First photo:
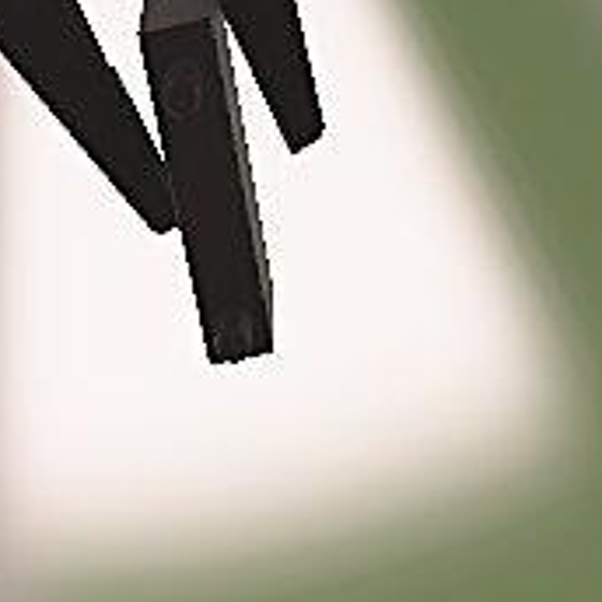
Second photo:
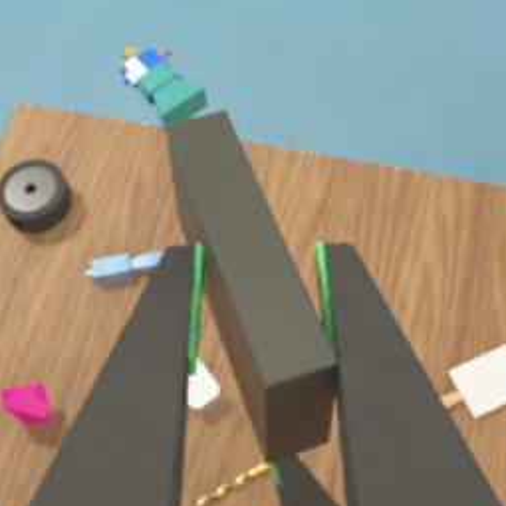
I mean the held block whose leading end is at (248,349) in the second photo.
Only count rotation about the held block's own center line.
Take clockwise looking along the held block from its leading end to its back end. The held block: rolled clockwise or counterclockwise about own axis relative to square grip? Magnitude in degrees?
19 degrees clockwise

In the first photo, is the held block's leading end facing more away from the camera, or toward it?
toward

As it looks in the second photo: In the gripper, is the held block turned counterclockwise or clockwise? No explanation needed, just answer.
counterclockwise

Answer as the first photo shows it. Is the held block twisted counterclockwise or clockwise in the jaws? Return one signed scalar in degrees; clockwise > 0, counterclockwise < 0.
19

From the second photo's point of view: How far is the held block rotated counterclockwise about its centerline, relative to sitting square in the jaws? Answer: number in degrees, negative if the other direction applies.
19
